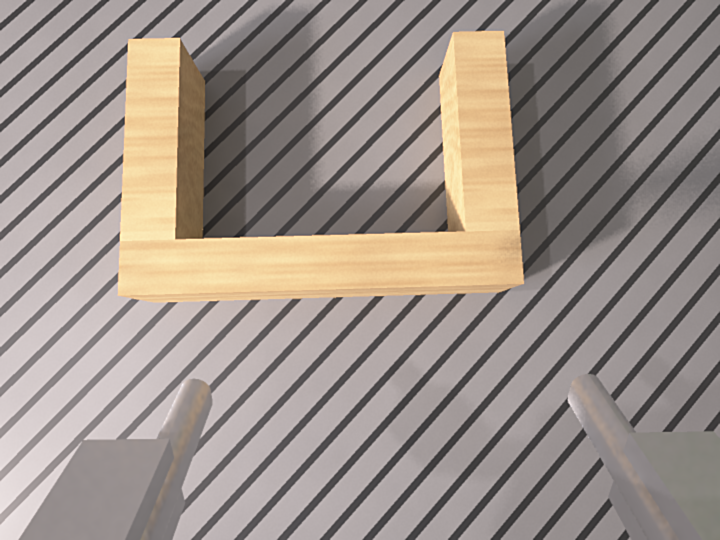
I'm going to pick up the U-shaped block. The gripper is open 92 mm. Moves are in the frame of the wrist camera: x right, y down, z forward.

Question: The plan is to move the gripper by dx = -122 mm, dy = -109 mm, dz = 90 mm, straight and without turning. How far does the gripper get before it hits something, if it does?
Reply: All the way

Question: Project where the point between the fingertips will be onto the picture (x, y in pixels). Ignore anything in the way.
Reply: (102, 95)

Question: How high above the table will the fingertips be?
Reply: 16 mm

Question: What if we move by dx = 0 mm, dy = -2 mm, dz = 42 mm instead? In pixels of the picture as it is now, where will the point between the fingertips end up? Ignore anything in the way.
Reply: (383, 354)

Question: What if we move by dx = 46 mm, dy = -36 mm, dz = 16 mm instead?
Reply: (544, 253)
